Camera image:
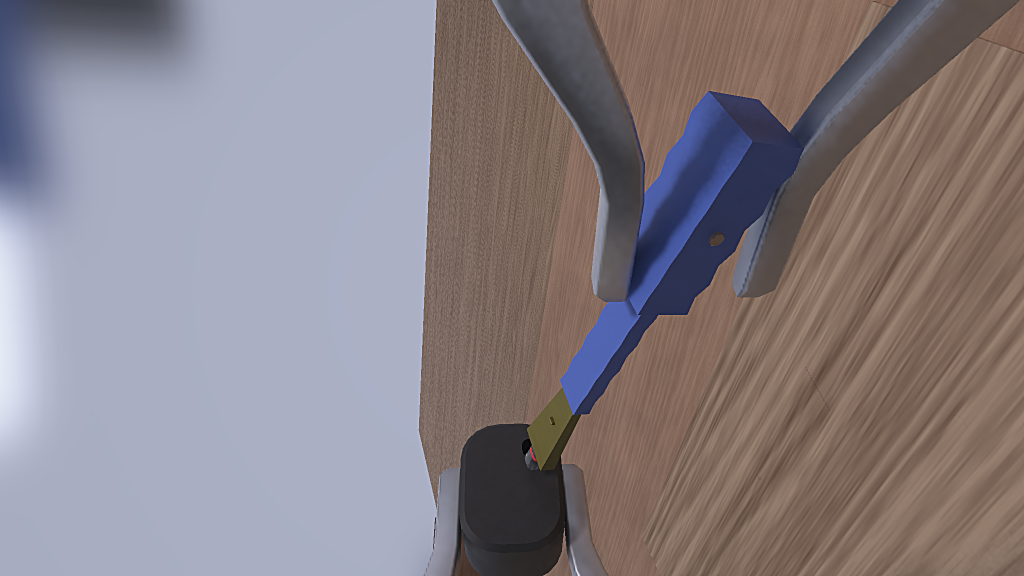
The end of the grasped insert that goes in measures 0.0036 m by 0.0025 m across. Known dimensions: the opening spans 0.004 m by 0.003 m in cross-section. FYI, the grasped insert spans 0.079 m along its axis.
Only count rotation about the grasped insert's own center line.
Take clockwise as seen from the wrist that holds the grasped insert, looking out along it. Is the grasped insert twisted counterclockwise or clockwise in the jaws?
Counterclockwise
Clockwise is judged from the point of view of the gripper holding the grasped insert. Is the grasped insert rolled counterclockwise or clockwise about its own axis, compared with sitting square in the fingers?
Counterclockwise
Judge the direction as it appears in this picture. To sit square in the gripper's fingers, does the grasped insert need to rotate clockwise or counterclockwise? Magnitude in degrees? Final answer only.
Clockwise, 15°
